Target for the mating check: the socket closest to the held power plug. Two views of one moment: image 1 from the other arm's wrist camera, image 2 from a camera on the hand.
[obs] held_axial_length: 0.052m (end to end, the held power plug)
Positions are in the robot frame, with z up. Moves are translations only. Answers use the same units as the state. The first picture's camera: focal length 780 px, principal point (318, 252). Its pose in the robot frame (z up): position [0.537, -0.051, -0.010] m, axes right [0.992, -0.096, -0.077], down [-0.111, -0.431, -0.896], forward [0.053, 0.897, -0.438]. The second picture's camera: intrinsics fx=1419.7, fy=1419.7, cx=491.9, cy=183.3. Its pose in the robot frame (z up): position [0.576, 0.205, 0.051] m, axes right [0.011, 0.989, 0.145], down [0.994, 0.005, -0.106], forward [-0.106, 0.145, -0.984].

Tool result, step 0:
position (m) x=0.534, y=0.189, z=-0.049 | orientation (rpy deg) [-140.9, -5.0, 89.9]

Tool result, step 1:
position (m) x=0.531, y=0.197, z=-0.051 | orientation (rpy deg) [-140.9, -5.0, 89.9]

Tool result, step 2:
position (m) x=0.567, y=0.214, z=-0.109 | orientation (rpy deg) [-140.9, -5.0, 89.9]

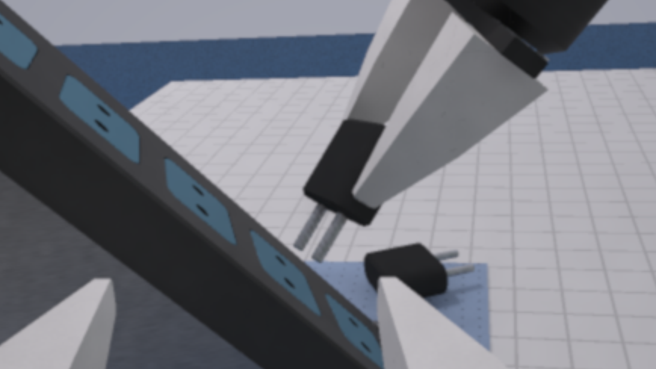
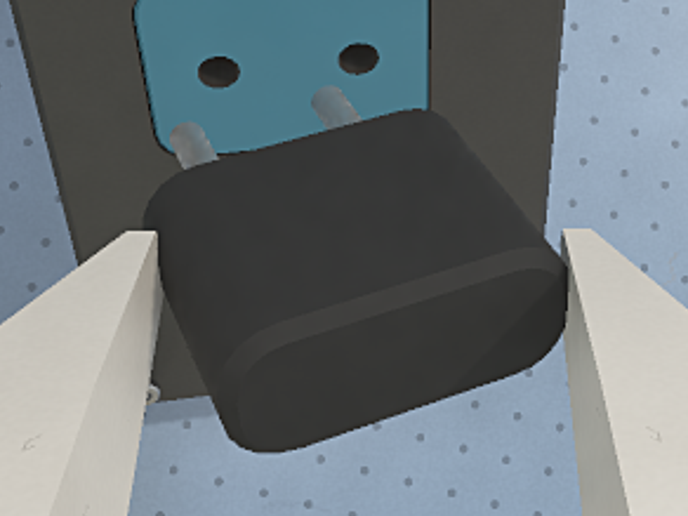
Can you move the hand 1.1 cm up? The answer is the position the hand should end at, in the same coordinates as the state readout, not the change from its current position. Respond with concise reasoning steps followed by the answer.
Now at x=0.567, y=0.214, z=-0.109
Move by x=0.000, y=0.000, z=0.011
x: 0.567 + 0.000 = 0.567
y: 0.214 + 0.000 = 0.214
z: -0.109 + 0.011 = -0.098
Answer: x=0.567, y=0.214, z=-0.098
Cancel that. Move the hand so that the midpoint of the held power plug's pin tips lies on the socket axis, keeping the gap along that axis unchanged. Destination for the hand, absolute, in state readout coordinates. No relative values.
x=0.567, y=0.219, z=-0.110
